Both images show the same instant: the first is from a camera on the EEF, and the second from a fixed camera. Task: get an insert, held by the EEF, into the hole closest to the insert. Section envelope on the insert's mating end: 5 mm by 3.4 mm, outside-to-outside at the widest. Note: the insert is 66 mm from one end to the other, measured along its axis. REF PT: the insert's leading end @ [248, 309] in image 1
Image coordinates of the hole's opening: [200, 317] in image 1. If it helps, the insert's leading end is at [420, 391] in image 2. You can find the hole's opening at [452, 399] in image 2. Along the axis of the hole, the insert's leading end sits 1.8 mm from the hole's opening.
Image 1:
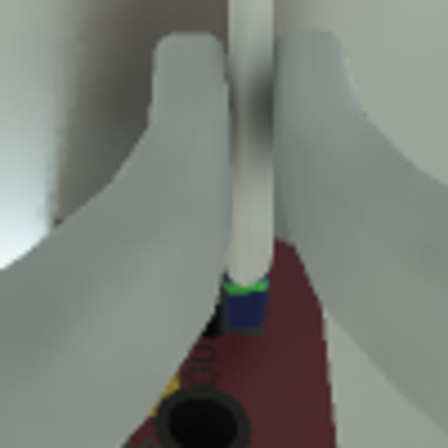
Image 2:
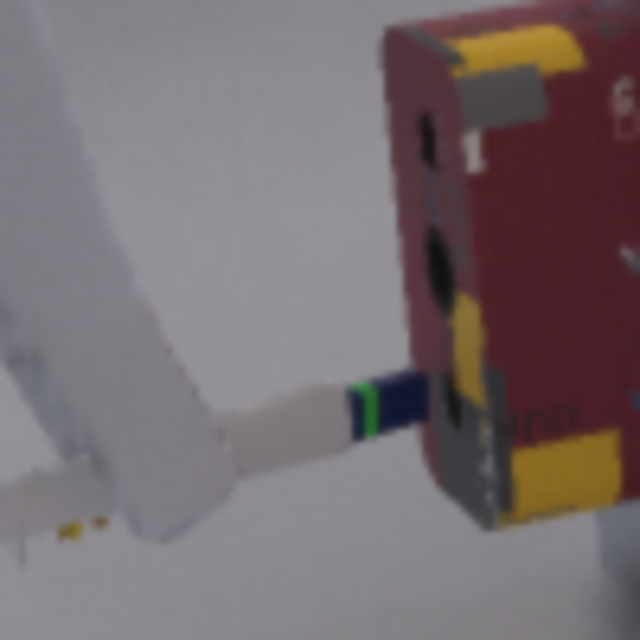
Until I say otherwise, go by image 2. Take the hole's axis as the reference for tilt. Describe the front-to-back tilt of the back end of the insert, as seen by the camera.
Leaning toward the camera
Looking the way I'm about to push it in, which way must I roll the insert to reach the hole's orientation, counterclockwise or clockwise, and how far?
Counterclockwise, 9°.
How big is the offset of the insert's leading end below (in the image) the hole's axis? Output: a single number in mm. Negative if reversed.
-1.3
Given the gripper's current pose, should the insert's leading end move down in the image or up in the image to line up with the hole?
Down
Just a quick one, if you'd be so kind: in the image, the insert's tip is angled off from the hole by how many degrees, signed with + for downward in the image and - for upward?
-4°
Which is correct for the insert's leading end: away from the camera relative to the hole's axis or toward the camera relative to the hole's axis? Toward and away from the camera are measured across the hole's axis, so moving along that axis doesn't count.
Away
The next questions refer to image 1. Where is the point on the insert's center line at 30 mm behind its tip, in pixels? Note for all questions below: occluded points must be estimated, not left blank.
[250, 80]
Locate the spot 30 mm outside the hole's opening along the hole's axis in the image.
[265, 97]
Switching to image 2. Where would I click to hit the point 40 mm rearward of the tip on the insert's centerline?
[24, 506]
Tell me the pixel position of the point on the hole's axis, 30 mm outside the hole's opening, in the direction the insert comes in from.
[136, 463]
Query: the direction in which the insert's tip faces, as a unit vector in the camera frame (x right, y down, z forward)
[0.86, -0.26, 0.44]
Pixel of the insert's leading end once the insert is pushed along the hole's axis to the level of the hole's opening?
[437, 388]
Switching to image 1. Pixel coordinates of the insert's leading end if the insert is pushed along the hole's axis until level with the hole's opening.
[244, 319]
